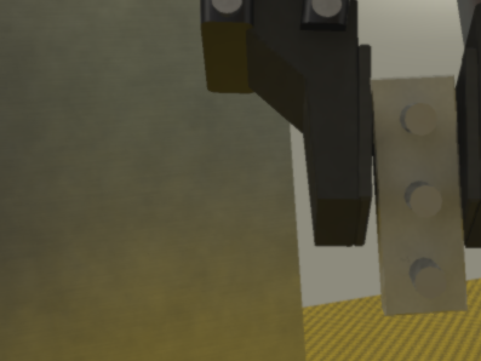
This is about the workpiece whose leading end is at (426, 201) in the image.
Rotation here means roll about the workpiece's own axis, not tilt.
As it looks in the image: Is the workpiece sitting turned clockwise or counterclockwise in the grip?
Counterclockwise

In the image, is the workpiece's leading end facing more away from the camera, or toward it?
Toward
